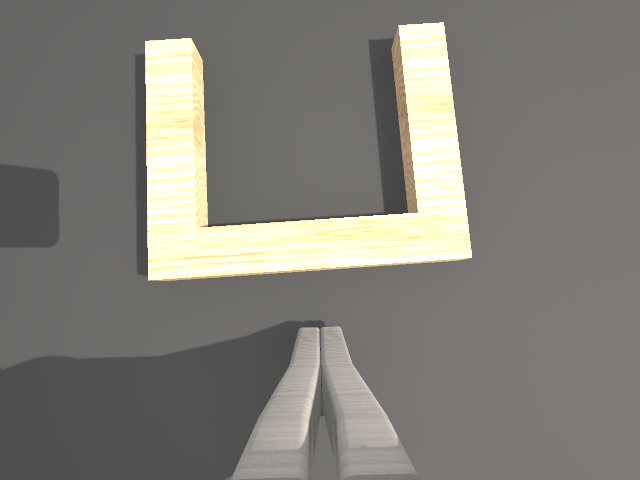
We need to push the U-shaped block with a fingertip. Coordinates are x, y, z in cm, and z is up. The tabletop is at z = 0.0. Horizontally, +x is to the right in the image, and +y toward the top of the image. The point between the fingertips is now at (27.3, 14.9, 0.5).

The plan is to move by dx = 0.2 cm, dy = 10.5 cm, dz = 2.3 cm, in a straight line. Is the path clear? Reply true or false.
false

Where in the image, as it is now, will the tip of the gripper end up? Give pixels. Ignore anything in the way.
(327, 24)

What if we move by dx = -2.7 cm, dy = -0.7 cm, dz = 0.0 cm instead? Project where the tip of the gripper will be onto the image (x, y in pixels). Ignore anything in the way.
(241, 371)
